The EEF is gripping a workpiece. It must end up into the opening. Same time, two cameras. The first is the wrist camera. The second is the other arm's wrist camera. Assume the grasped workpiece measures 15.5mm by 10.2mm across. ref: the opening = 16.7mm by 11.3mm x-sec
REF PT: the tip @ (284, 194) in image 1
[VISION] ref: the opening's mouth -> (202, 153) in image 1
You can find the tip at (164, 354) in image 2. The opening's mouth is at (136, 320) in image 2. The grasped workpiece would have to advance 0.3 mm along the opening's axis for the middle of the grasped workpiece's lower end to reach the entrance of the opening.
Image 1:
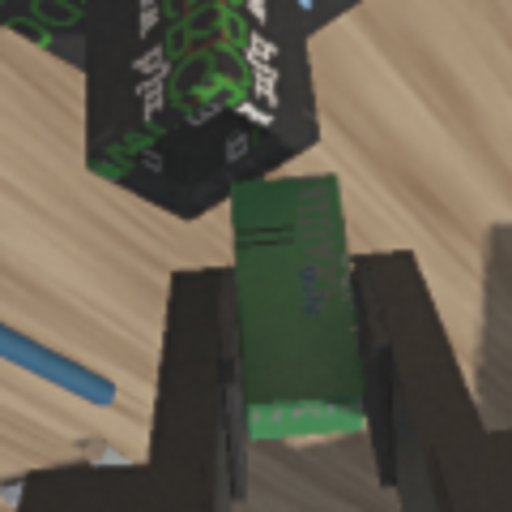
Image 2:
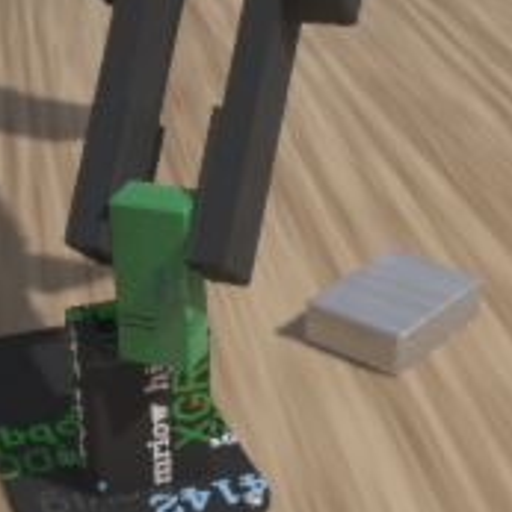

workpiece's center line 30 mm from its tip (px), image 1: (302, 384)
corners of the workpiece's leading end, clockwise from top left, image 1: (233, 181), (334, 172), (334, 207), (237, 216)
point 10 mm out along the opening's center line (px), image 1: (206, 213)
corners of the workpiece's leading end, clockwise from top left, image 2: (140, 338), (205, 348), (189, 371), (123, 359)
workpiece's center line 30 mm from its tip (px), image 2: (157, 220)
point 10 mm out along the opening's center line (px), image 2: (134, 278)
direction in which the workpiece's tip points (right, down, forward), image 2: [0.02, 0.85, 0.53]
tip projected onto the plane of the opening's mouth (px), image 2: (164, 355)
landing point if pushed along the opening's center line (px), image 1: (284, 192)

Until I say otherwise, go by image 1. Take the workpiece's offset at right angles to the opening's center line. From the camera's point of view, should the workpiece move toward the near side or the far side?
Toward the near side.

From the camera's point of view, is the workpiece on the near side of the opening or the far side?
The far side.

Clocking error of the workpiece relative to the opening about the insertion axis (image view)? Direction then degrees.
CW 40 deg

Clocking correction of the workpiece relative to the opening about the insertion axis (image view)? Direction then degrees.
CCW 40 deg

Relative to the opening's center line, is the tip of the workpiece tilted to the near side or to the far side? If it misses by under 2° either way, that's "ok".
ok

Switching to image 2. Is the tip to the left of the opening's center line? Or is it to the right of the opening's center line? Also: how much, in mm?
right, 5.5 mm

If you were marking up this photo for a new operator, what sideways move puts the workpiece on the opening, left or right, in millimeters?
Left, 5.5 mm
